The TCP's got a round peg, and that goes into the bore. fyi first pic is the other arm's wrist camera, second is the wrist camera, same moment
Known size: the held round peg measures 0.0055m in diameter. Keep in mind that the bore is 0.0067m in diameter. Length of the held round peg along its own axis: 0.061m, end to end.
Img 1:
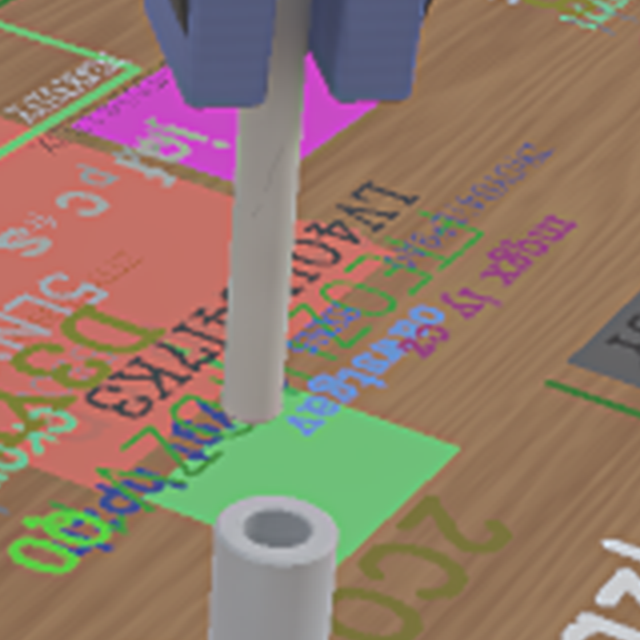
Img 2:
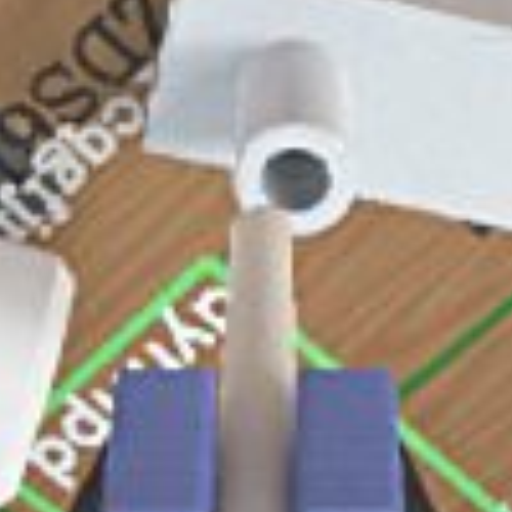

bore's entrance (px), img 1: (276, 527)
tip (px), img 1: (251, 413)
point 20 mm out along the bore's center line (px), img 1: (290, 337)
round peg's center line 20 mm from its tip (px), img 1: (264, 211)
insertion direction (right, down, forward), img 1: [-0.10, 0.73, 0.67]
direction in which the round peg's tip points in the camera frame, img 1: [-0.10, 0.73, 0.67]
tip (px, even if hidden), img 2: (261, 229)
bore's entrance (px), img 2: (294, 181)
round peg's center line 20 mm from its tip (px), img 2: (258, 344)
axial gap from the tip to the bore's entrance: 11.9 mm
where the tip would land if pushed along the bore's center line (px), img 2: (263, 172)
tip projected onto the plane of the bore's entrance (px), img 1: (244, 523)
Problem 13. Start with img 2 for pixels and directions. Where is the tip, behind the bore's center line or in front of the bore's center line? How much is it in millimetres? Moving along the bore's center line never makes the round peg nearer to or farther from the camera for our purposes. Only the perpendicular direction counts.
1.0 mm in front
